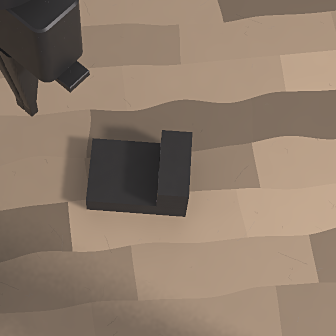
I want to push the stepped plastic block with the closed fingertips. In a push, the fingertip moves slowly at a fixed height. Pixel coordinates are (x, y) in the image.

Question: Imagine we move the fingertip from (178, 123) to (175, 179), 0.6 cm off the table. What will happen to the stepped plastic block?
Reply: It slides, and turns clockwise by about 35° (seen from above).
